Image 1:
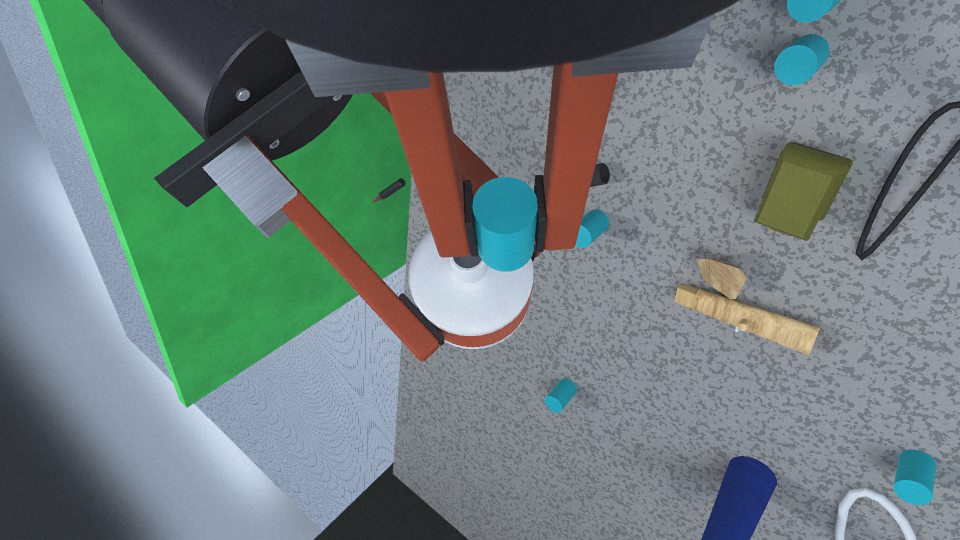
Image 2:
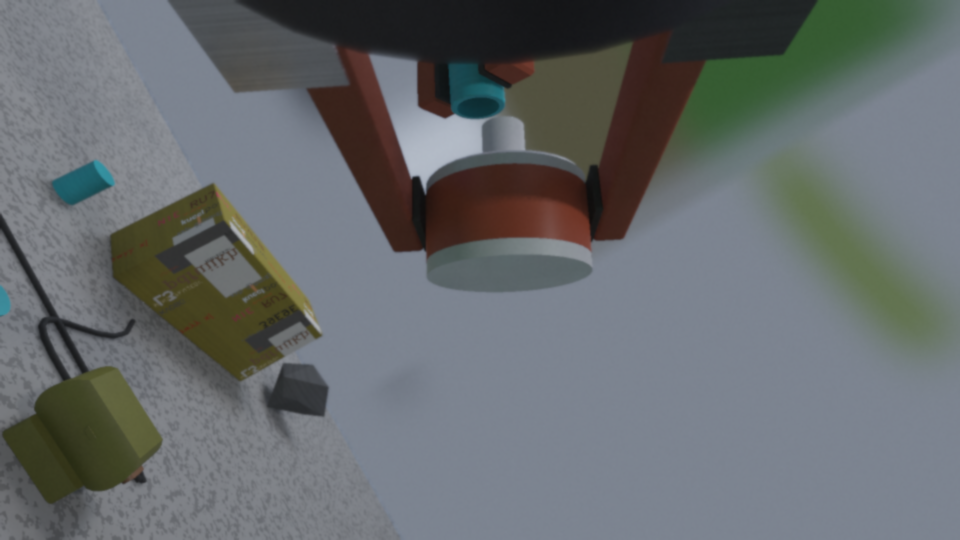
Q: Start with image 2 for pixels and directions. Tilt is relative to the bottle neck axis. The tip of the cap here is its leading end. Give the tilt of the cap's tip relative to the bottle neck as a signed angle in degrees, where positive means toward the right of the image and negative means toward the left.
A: +2°
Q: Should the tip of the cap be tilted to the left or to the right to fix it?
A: The tip should be tilted to the left.
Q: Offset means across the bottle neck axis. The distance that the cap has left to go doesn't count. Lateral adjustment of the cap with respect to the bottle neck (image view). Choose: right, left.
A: Right
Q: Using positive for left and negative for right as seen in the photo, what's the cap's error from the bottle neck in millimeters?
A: +7.0 mm
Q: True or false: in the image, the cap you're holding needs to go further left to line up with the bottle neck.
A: False
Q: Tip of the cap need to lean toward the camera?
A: Yes
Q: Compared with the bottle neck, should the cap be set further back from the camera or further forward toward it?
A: Further forward
